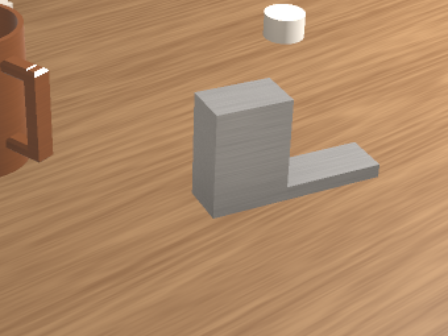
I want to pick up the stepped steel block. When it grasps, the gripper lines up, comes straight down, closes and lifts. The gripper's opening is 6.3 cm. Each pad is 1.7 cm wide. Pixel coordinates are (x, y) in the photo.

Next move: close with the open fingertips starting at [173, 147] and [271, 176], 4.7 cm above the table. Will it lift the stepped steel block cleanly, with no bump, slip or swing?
No
